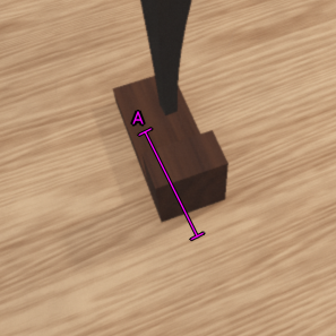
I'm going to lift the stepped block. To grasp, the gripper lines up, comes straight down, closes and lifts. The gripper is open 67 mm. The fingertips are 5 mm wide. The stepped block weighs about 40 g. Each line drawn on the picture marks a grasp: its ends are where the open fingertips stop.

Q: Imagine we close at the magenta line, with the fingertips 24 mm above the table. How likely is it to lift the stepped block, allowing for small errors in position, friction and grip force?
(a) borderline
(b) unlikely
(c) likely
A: c
